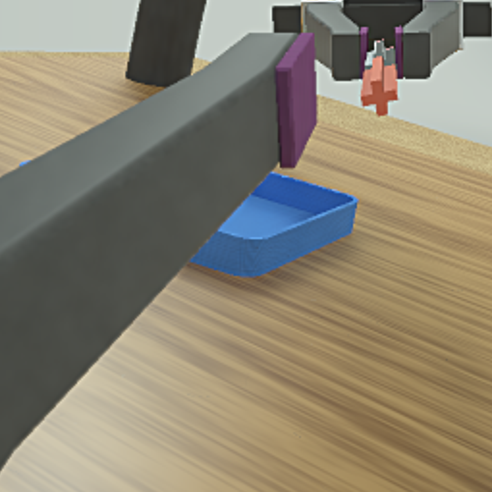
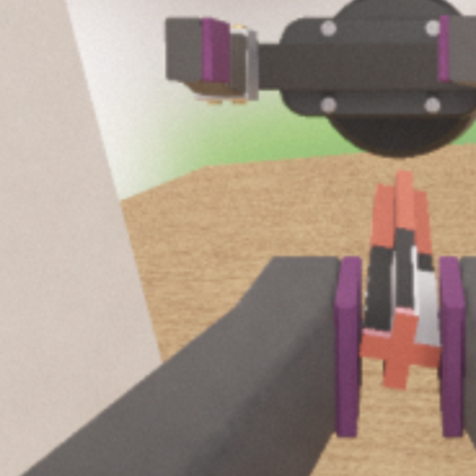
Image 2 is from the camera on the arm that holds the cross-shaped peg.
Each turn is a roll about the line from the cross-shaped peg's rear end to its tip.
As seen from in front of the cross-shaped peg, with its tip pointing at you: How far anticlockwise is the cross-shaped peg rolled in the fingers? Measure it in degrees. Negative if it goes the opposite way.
10
